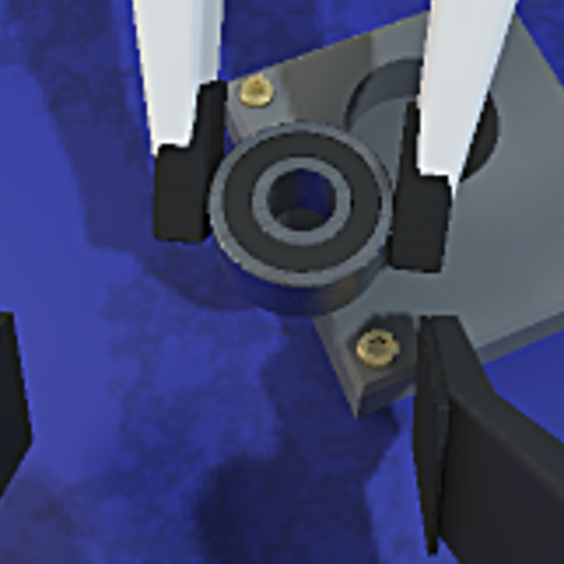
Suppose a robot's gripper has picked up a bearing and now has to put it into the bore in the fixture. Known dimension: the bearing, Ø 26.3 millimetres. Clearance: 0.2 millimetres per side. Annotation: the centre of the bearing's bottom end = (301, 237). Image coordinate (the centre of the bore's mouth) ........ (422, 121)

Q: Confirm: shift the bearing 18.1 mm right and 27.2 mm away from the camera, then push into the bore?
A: No. Swing the bearing's tail end 2° left, pivoting on its bottom. Then make that move, and guide it straight in.
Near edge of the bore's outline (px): (418, 189)
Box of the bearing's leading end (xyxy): [215, 163, 385, 317]
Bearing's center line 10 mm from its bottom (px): (301, 207)
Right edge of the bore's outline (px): (499, 126)
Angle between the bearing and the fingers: 50°
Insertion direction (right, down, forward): [0.01, 0.37, 0.93]
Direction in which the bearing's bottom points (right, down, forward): [-0.03, 0.39, 0.92]
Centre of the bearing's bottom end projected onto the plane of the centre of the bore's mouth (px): (302, 255)
